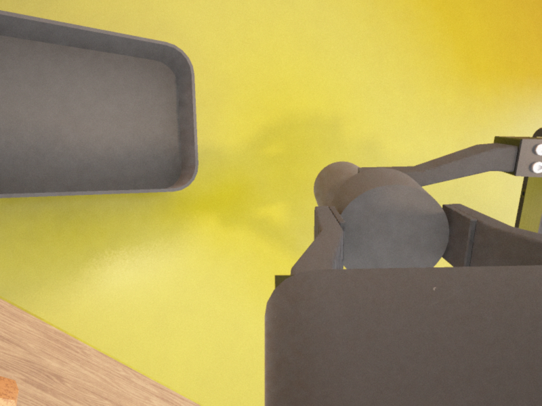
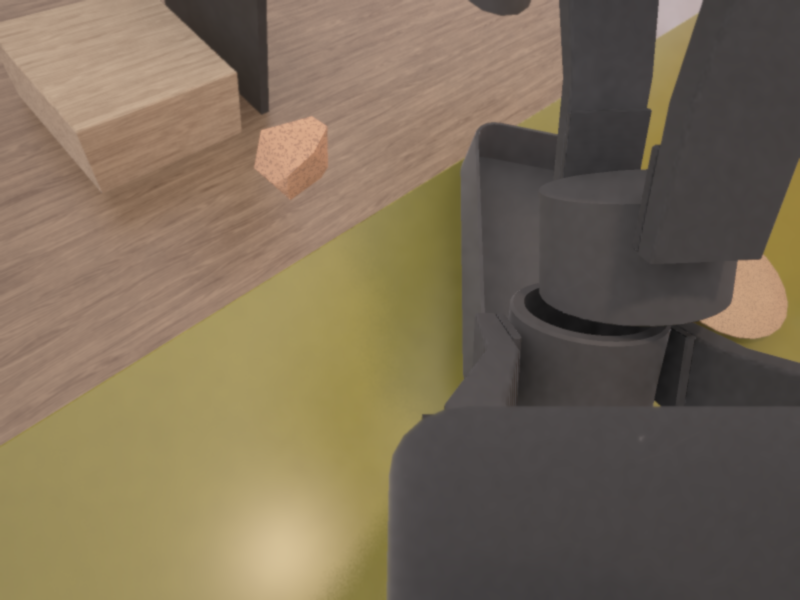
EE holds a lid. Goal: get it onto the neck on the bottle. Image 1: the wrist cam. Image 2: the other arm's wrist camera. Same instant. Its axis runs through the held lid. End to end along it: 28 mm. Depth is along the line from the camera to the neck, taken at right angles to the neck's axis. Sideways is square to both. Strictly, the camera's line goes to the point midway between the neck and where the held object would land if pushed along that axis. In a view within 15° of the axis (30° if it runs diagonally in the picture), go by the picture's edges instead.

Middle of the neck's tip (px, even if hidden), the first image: [373, 230]
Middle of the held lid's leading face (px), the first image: [377, 213]
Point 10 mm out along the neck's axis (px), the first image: [378, 236]
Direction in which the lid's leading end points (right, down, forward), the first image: [0.10, -0.33, 0.94]
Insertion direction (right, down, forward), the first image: [0.06, -0.23, 0.97]
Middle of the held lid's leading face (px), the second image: [629, 290]
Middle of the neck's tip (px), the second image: [587, 307]
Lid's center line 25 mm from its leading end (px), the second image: [634, 197]
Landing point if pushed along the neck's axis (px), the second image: [625, 306]
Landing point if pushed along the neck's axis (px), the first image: [374, 210]
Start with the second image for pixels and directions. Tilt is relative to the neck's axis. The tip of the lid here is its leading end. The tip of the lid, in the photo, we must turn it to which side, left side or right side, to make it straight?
left
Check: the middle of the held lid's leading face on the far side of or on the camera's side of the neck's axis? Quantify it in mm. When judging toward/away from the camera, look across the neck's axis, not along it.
Far side, 4.6 mm
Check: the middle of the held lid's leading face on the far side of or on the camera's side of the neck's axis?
Far side
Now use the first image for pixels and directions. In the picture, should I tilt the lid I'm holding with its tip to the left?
Yes
